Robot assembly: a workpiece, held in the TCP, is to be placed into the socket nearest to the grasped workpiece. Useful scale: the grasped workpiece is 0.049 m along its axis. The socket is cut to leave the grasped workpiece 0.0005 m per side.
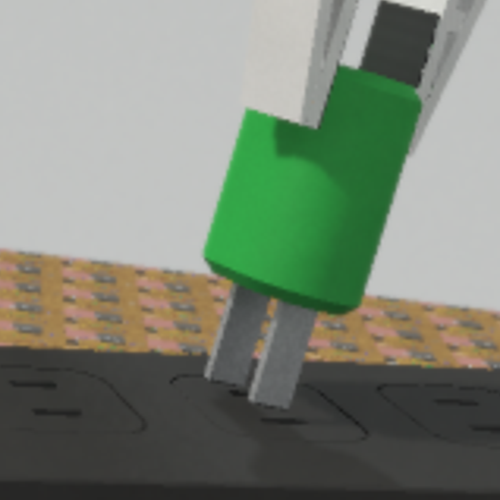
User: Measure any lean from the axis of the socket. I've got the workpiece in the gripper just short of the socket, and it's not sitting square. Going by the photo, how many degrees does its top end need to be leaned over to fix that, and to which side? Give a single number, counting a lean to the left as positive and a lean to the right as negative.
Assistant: 8°
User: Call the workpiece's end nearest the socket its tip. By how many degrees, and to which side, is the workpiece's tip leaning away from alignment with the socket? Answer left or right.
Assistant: 8 degrees, left
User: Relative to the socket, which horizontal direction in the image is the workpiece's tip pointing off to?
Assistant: Left
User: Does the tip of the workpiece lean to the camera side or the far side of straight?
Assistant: It leans to the camera side, by 9°.
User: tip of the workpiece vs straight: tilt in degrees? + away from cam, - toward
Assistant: -9°
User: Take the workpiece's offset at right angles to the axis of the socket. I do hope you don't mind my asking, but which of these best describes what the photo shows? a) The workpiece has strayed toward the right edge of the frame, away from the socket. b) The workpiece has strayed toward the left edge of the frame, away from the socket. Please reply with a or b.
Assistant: b
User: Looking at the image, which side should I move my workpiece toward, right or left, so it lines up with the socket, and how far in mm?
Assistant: Right, 3.6 mm
